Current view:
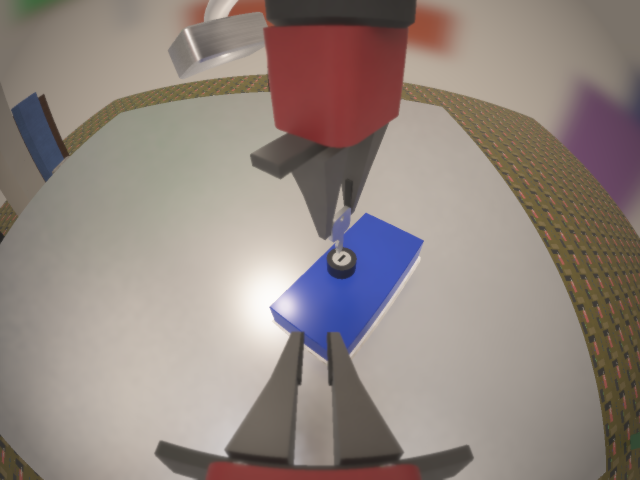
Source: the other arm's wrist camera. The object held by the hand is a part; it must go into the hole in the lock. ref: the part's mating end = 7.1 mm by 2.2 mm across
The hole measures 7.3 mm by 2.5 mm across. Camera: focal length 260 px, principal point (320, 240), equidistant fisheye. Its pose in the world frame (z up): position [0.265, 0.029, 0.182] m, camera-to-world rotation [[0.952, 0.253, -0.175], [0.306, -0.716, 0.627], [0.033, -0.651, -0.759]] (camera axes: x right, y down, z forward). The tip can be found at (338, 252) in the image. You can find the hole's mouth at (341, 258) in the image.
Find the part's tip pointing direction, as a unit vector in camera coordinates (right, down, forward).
[0.03, 0.64, 0.77]
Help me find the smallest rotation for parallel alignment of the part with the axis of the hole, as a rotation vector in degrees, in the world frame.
[-4, -2, 0]
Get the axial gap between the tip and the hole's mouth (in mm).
5 mm
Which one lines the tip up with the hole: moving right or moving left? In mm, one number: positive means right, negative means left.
2
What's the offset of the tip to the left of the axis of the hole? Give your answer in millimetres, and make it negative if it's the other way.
2
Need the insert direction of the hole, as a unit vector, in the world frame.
[0.08, -0.03, -1.00]
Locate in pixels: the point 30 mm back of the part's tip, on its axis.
(339, 222)
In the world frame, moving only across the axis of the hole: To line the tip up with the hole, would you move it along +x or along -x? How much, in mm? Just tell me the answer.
+x, 3 mm
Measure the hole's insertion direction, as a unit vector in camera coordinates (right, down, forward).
[0.03, 0.69, 0.72]
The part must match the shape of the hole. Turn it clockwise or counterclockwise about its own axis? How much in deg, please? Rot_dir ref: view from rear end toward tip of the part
Hard to tell from this view: probably between 23° clockwise and 7° counterclockwise. I'd look again from closer, or from another side.
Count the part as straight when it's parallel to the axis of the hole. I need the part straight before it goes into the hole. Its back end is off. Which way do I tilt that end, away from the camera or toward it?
Away from the camera.
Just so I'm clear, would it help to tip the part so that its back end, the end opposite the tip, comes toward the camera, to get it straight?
No
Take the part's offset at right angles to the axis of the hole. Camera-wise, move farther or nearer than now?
Nearer
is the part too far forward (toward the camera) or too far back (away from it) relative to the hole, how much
too far back, 1 mm
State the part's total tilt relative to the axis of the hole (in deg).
4°
